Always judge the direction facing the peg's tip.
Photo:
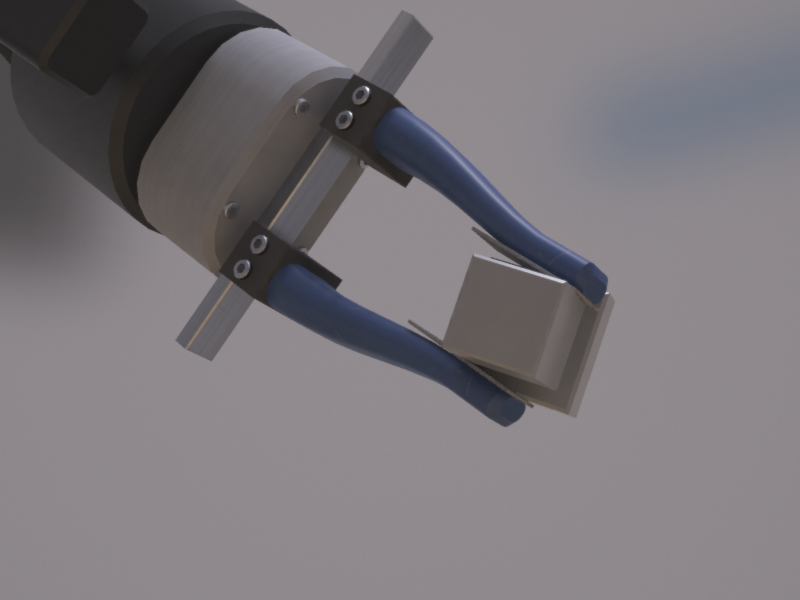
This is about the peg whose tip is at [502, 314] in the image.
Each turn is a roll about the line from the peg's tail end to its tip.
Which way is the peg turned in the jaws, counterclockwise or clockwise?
counterclockwise

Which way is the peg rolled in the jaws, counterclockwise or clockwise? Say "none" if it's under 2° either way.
counterclockwise
